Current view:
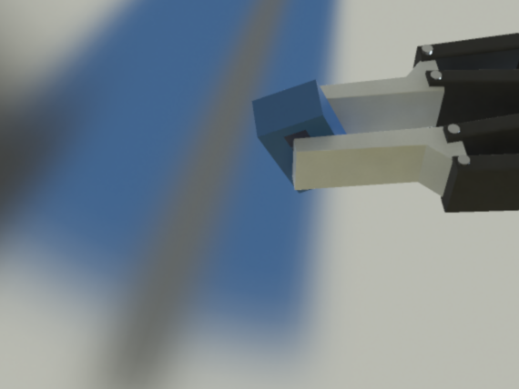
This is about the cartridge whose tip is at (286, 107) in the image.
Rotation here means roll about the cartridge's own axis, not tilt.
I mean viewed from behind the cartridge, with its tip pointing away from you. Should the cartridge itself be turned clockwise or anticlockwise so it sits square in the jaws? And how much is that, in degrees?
clockwise, 1°

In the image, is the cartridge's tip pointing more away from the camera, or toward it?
toward

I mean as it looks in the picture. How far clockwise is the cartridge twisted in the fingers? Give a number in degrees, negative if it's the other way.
1

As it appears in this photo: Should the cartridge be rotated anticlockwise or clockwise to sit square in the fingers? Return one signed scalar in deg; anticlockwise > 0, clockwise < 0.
1
